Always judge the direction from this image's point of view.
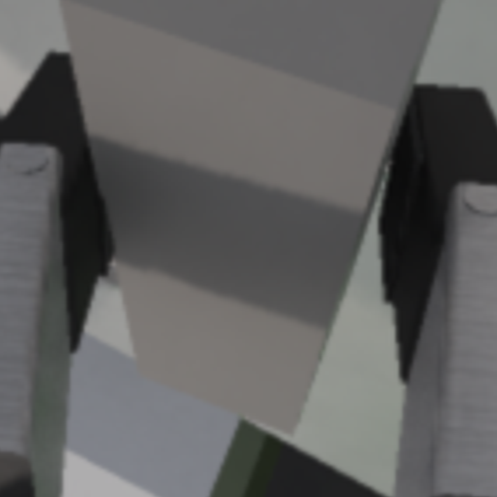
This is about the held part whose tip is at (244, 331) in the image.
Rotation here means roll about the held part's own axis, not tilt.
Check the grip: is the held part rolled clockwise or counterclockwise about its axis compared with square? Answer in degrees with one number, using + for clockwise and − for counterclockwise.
16
